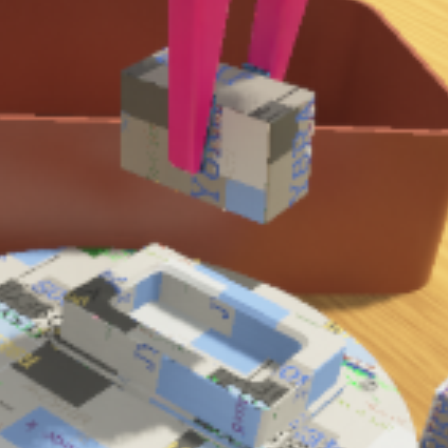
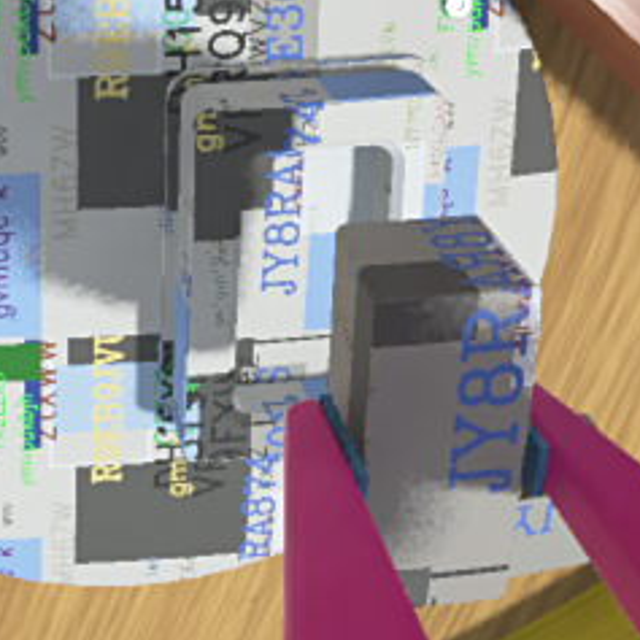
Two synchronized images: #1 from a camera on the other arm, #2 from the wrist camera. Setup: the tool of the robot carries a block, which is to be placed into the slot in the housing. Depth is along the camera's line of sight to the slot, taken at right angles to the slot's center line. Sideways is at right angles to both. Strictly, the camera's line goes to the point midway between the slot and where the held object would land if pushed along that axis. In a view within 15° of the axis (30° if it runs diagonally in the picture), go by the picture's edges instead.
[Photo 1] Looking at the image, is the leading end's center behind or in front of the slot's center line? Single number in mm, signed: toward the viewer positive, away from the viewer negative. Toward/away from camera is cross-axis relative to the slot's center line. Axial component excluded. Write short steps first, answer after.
Photo 1: leading end at (213, 180), slot at (205, 319)
Photo 2: leading end at (399, 367), slot at (314, 289)
Let g be the gap along the axis, d the offset away from photo 1's camera, and s the offset to the right in photo 1
s ≈ -3.9 mm
In photo 1 it looks 31.9 mm out along the axis: 0.82 g + 0.57 d = 31.9
In photo 2 it looks 4.8 mm across the axis (right is positive): 1.0 d + 0.06 s = 4.8
Solving: g = 35.4 mm, d = 5.0 mm
Answer: -5.0
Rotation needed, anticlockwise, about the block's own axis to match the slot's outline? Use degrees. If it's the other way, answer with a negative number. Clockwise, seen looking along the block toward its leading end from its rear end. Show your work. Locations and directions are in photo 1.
Across its leading end, its midline runs from (143, 153) to (287, 208)
Matched to the slot, that would run from (143, 153) to (287, 208)
So it's rolled about 0°
Answer: 0
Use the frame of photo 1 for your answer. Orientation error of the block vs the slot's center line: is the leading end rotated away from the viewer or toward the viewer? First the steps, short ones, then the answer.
If it were straight, the block would be seen about 62° from end-on
It's seen about 60° from end-on
Its rear end leans 62 - 60 = 2° toward the viewer, so its leading end points away from the viewer
Answer: away
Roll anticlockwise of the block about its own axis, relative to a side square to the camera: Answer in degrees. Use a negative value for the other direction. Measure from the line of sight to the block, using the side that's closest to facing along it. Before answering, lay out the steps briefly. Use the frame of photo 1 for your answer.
Across its leading end, its midline runs from (143, 153) to (287, 208)
Square to the camera, that would run from (124, 177) to (301, 183)
So it's rolled about 35° clockwise
Answer: -35
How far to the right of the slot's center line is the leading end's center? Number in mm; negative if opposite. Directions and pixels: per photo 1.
-3.9
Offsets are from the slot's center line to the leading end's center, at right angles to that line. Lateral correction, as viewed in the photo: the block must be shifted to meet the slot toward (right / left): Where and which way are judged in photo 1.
Right
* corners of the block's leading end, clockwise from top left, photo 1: (119, 168), (167, 140), (309, 192), (264, 225)
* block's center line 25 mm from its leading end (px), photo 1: (216, 82)
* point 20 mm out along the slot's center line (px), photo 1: (218, 250)
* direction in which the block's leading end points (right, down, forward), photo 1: [-0.02, 0.86, 0.51]
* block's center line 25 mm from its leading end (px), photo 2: (445, 460)
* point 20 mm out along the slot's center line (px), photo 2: (348, 352)
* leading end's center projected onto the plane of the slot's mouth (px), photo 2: (331, 253)
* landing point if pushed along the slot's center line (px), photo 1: (191, 305)
